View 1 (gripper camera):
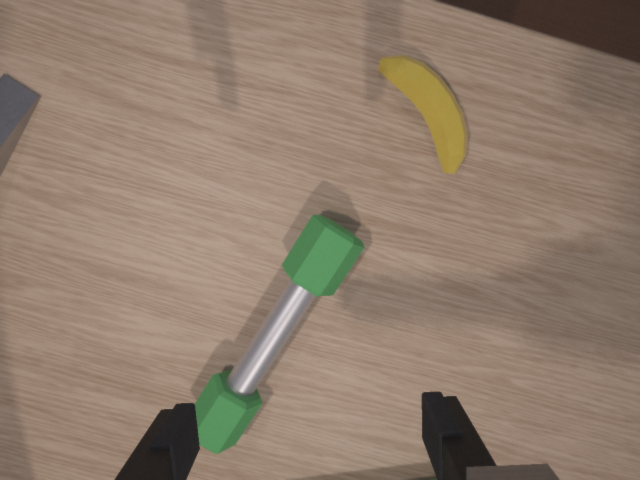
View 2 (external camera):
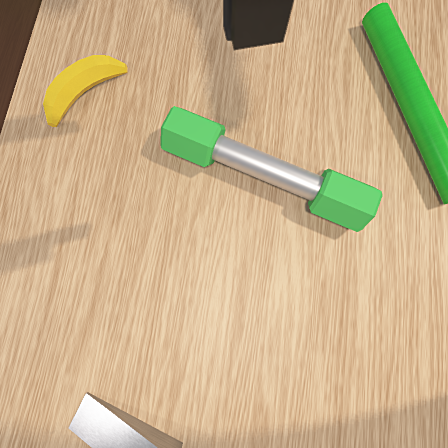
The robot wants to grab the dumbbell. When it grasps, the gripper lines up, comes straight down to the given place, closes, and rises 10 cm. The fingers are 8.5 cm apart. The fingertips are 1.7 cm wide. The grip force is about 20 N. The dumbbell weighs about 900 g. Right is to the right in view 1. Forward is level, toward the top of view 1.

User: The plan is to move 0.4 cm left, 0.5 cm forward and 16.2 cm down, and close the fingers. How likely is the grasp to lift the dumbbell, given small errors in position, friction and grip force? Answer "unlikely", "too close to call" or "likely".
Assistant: unlikely
